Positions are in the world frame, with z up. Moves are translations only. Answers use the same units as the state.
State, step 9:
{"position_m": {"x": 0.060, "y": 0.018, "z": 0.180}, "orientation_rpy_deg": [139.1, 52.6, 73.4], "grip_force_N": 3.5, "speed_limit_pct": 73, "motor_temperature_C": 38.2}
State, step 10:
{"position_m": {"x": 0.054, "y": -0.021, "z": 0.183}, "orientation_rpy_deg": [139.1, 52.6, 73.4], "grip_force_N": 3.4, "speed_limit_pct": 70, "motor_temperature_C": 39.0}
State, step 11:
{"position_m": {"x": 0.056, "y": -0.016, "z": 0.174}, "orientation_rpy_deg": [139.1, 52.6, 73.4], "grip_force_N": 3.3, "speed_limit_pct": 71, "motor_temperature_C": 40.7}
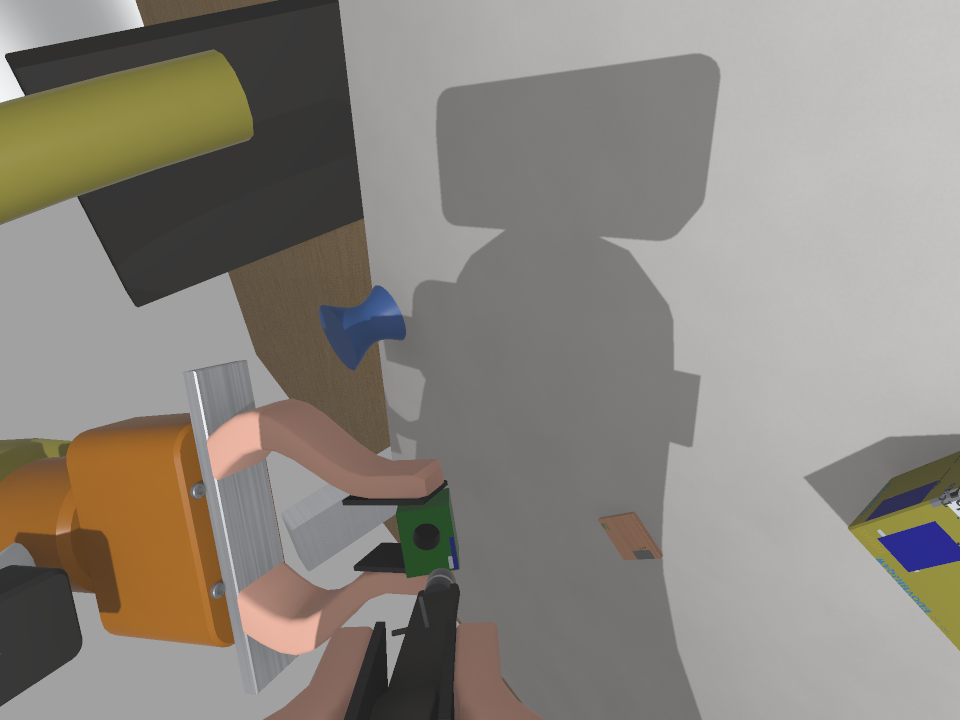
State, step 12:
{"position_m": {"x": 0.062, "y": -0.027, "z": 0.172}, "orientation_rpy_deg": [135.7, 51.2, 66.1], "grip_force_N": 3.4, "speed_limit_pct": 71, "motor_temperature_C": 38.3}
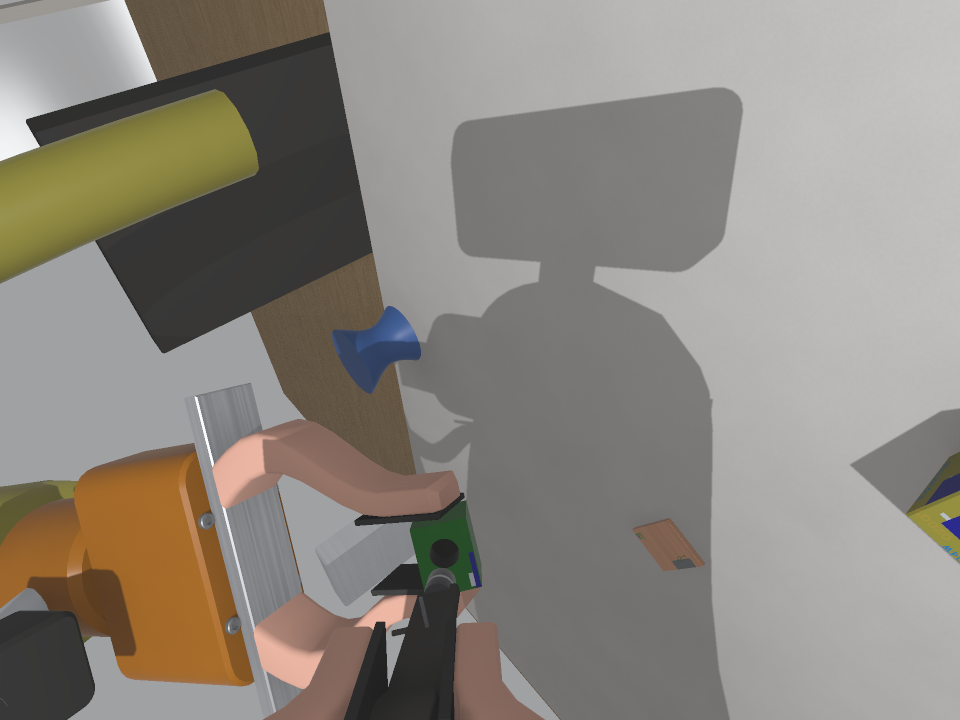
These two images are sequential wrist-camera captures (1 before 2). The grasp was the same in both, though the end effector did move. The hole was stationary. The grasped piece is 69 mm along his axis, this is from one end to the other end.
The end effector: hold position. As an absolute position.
{"x": 0.062, "y": -0.027, "z": 0.172}
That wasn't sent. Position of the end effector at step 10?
{"x": 0.054, "y": -0.021, "z": 0.183}
